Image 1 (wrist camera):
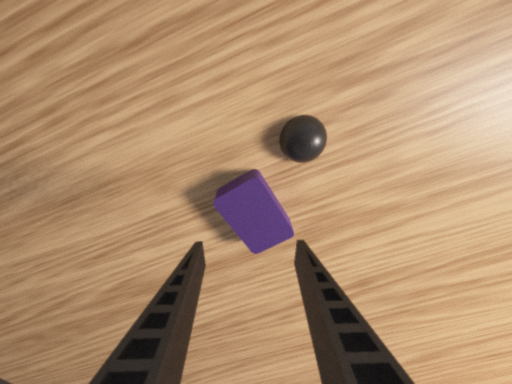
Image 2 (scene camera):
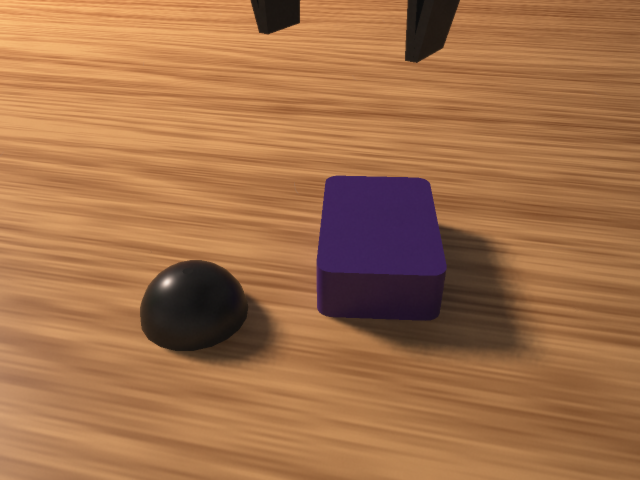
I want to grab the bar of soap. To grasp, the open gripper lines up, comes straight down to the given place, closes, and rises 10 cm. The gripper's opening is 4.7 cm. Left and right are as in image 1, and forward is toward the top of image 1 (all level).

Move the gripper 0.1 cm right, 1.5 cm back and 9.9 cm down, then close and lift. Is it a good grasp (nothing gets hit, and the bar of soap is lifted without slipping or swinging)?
No.

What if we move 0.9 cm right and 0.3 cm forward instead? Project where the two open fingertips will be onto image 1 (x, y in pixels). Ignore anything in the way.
[221, 248] and [313, 247]

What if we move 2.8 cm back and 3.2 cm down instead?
[217, 251] and [283, 250]

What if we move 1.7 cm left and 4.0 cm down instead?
[190, 211] and [259, 211]

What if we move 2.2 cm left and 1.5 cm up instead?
[148, 277] and [252, 275]

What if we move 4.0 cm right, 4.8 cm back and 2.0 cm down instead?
[273, 283] and [338, 281]

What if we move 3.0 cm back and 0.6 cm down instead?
[211, 284] and [289, 283]

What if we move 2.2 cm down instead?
[211, 227] and [288, 226]
